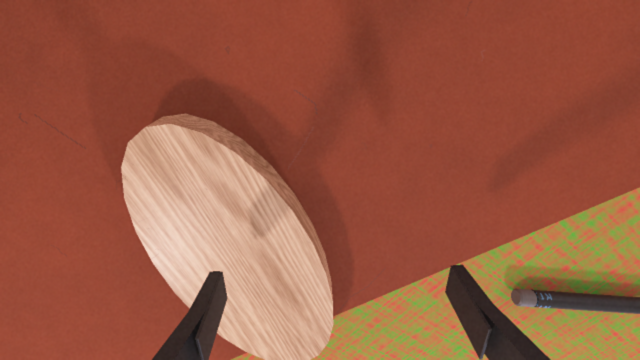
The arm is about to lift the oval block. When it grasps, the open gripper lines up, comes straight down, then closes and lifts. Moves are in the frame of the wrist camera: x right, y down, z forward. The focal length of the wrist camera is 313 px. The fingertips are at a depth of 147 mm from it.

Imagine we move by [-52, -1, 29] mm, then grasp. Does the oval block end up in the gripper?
Yes.

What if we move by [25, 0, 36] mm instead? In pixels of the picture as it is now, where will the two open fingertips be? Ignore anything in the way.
[286, 263] and [464, 259]
